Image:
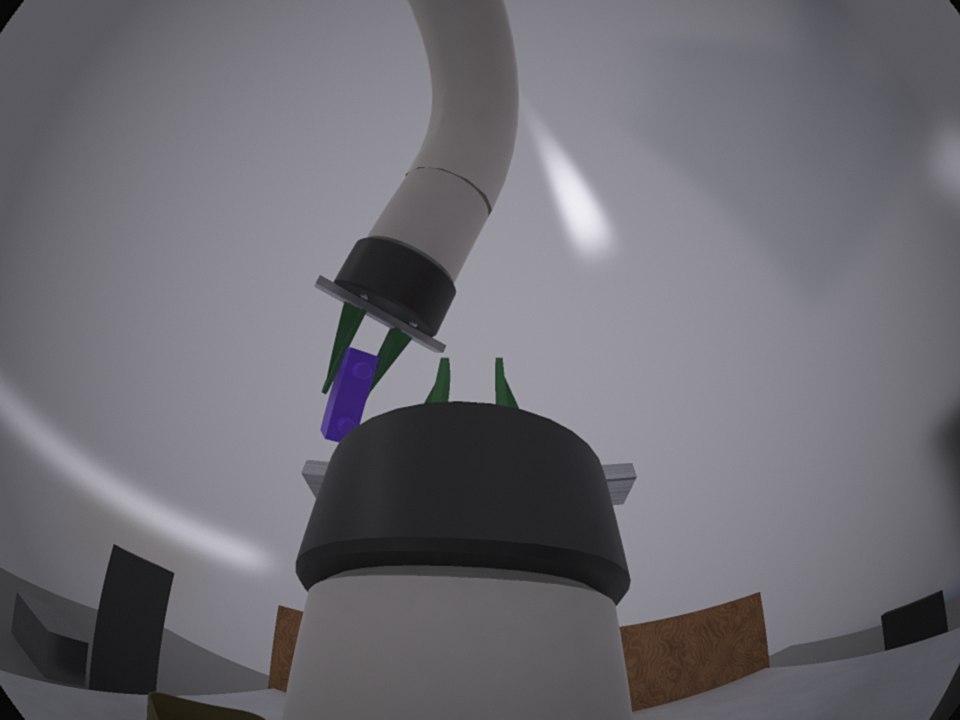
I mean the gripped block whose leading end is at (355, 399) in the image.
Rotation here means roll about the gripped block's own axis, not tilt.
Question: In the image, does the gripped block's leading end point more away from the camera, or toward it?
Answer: Toward
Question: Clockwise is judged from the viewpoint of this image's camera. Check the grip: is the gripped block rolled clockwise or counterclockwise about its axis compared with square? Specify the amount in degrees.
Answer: 8° counterclockwise
